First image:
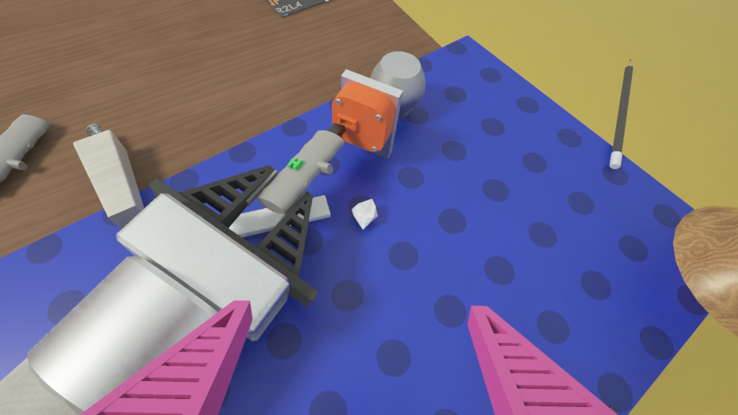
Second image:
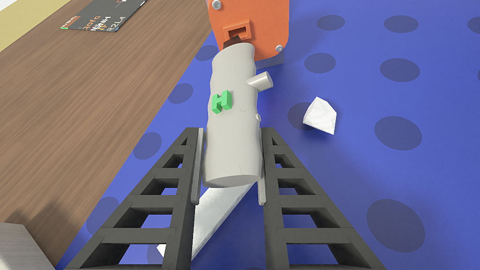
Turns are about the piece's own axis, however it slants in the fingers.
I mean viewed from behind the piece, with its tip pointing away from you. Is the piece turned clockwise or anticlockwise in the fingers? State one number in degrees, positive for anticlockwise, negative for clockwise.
30
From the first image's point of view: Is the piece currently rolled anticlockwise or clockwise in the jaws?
anticlockwise
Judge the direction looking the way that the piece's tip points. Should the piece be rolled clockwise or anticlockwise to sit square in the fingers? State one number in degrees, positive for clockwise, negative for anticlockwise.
30
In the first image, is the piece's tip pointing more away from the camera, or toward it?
away
